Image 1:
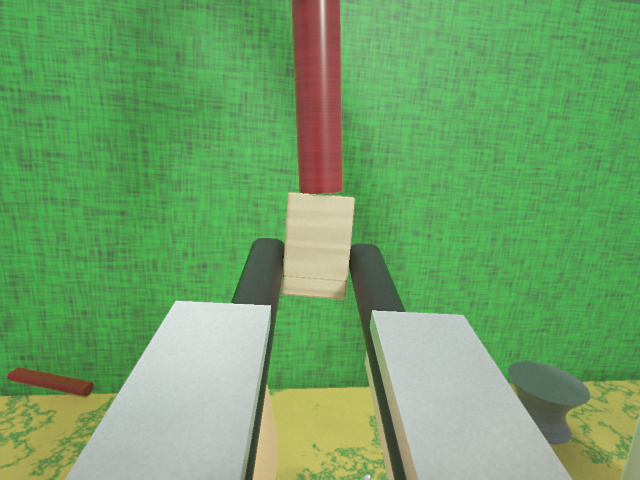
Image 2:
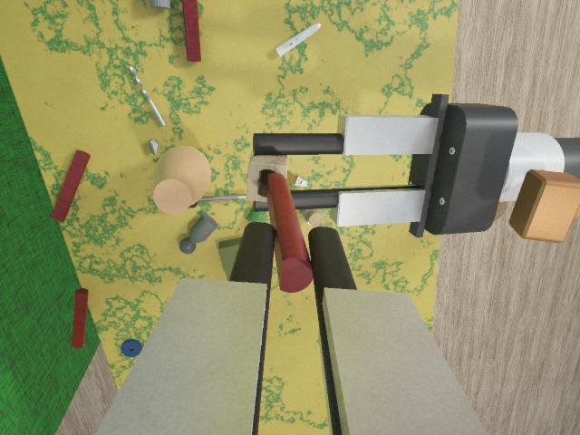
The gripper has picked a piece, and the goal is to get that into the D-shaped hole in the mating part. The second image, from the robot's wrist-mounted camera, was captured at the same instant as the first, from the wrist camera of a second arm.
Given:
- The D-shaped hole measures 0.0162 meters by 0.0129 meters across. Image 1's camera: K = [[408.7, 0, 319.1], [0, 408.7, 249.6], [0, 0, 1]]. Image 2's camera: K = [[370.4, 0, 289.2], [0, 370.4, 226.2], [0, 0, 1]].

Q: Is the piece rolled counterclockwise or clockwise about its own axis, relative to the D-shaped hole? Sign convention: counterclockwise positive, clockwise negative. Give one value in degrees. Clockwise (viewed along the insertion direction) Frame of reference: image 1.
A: 1

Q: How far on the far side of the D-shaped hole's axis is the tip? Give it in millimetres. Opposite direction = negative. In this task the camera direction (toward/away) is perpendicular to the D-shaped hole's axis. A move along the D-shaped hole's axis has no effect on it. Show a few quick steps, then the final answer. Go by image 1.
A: Image 1: tip at (320,191), D-shaped hole at (321,194)
Image 2: tip at (274,185), D-shaped hole at (266,183)
Let g be the gap along the axis, d the offset away from image 1's camera, and s the offset to the right in image 1
s ≈ -0.4 mm
In image 1 it looks 1.3 mm out along the axis: 1.0 g + 0.01 d = 1.3
In image 2 it looks 4.7 mm across the axis (right is positive): -0.99 d - 0.16 s = 4.7
Solving: g = 1.3 mm, d = -4.7 mm
So: -4.7

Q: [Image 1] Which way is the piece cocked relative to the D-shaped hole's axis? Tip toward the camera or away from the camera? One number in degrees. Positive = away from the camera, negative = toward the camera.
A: 7
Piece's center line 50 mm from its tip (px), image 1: (316,31)
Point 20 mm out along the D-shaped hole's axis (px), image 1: (326,137)
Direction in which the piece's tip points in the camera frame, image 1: [0.03, 0.97, 0.26]
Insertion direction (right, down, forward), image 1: [-0.08, 0.99, 0.14]
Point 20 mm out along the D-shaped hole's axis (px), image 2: (264,193)
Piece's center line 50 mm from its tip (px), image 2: (282,225)
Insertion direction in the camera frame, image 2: [0.00, -0.36, 0.93]
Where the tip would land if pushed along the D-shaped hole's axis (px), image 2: (274,184)
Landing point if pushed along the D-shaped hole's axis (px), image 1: (320,194)
